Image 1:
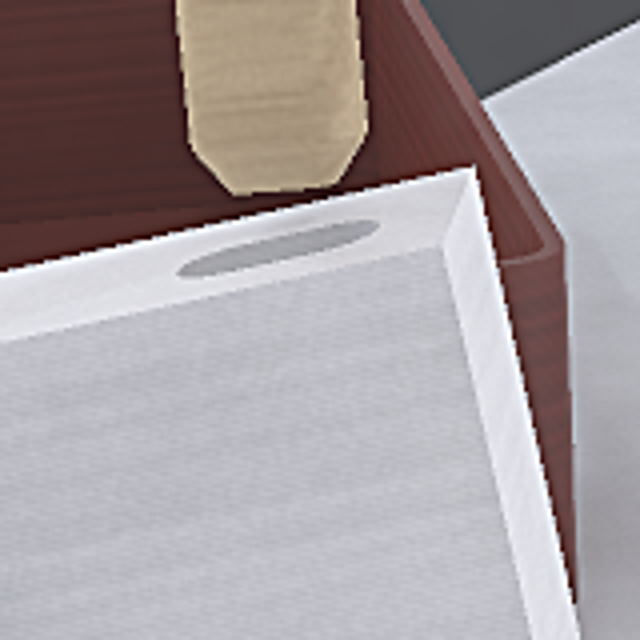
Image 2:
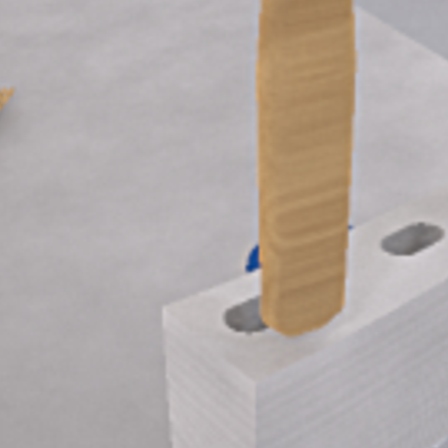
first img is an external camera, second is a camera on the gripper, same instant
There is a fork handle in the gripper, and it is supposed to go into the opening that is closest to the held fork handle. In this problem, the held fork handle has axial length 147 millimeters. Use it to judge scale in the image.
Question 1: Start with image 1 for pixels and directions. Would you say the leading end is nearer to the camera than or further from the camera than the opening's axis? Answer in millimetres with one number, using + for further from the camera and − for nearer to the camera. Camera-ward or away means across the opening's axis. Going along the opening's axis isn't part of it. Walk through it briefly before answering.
Image 1: leading end at (284, 187), opening at (277, 249)
Image 2: leading end at (302, 324), opening at (264, 310)
Let g be the gap along the axis, d the offset away from image 1's camera, and s the offset to the right in image 1
s ≈ 1.7 mm
In image 1 it looks 4.8 mm out along the axis: 0.98 g + 0.19 d = 4.8
In image 2 it looks 7.0 mm across the axis (right is positive): 0.76 d - 0.65 s = 7.0
Solving: g = 2.8 mm, d = 10.7 mm
So: 10.7
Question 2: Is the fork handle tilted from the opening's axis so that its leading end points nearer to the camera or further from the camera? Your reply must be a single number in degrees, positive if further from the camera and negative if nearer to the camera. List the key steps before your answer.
If it were straight, the fork handle would be seen about 79° from end-on
It's seen about 85° from end-on
Its tail end leans 85 - 79 = 6° further from the camera, so its leading end points nearer to the camera
So: -6
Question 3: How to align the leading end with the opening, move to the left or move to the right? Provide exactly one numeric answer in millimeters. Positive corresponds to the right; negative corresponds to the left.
-1.7
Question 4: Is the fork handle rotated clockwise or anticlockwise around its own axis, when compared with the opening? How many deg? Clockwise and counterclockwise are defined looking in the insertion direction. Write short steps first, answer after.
Across its leading end, its midline runs from (234, 191) to (334, 183)
Matched to the opening, that would run from (229, 193) to (338, 181)
So it's rolled about 16° clockwise
So: 16° clockwise
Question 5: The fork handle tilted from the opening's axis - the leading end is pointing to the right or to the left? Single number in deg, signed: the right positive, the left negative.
-8
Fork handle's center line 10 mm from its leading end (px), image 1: (271, 67)
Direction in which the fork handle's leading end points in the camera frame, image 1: [0.12, 0.95, 0.28]
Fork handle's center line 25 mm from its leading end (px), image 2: (304, 220)
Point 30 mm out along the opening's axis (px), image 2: (265, 175)
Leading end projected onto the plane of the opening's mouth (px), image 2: (302, 335)
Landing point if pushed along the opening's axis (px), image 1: (292, 219)
